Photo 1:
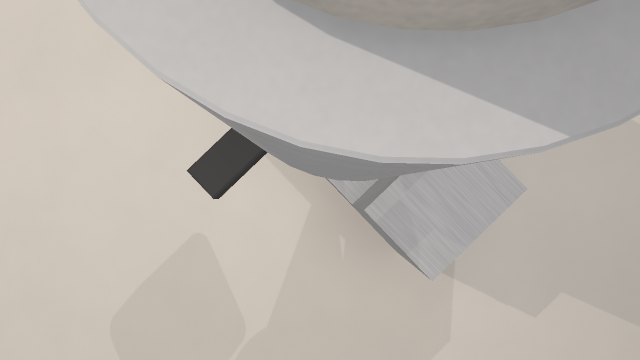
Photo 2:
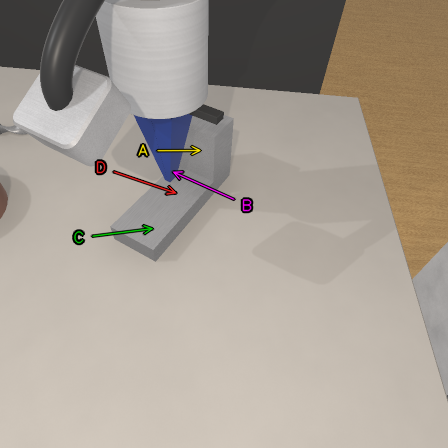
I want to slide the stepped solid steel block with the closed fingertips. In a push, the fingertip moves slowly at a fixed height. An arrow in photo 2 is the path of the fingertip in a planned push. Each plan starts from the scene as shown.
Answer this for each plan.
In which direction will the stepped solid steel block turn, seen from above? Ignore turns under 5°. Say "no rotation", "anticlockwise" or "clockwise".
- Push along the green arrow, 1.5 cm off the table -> anticlockwise
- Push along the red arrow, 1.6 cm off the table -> anticlockwise
